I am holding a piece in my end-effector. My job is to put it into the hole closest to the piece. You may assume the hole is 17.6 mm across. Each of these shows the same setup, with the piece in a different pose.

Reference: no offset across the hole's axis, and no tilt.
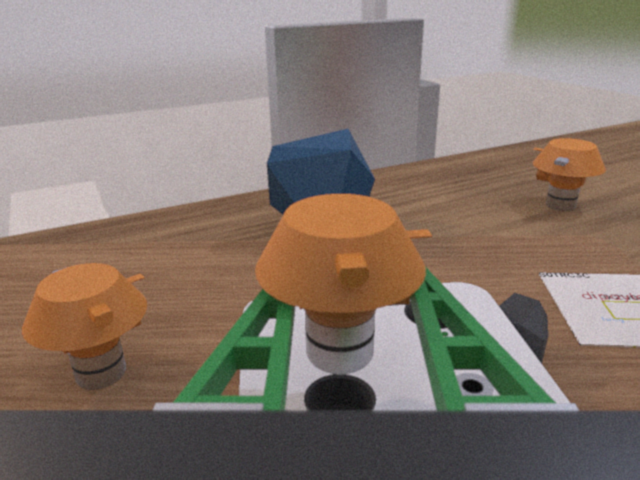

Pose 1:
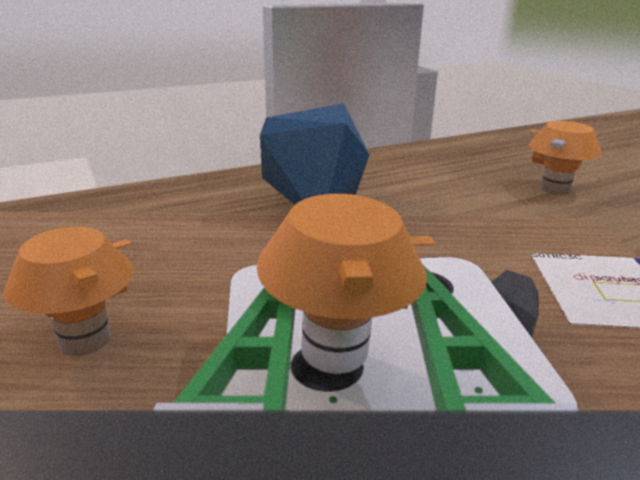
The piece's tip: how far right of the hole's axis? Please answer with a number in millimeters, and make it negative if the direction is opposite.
+2
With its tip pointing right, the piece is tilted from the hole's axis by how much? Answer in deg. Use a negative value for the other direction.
-2
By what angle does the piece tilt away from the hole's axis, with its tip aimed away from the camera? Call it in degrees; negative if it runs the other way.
+2
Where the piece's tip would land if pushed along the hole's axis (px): [334, 367]
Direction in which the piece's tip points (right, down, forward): [-0.05, 0.87, 0.49]
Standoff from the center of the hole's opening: 5 mm

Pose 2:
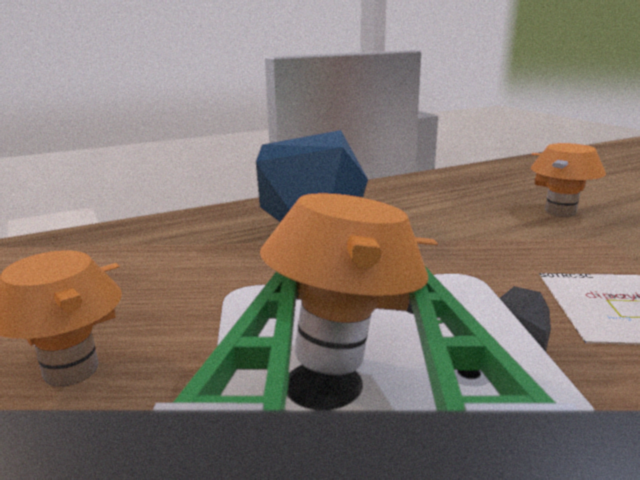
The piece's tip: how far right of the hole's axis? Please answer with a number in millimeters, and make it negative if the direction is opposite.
+1
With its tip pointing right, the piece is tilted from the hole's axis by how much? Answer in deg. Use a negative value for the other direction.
-9
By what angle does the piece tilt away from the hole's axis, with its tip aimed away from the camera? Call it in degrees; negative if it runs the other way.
-6
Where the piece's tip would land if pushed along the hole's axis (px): [328, 371]
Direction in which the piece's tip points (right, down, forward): [-0.14, 0.95, 0.28]
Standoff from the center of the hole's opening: 4 mm

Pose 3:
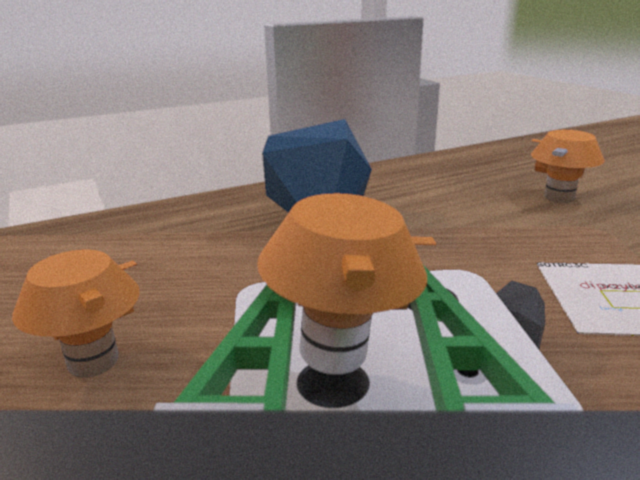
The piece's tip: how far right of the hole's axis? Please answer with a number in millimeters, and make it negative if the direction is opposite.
0
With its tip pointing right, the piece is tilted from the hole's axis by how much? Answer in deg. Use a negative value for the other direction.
-5
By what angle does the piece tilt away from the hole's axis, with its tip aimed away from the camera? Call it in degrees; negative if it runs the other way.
0
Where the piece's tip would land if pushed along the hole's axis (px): [333, 381]
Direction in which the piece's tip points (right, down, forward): [-0.08, 0.89, 0.44]
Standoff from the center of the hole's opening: 9 mm
